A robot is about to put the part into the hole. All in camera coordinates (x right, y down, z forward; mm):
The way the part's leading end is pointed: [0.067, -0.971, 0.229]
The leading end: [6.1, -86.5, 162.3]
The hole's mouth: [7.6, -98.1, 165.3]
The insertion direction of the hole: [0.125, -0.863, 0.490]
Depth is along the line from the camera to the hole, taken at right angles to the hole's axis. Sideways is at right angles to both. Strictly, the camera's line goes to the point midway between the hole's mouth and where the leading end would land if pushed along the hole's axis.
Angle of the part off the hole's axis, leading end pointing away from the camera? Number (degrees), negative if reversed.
-16
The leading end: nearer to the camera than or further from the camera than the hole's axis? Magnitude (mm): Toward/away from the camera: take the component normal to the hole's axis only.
Further, 3.1 mm
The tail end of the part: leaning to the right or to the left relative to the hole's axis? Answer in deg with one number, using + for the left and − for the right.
-5
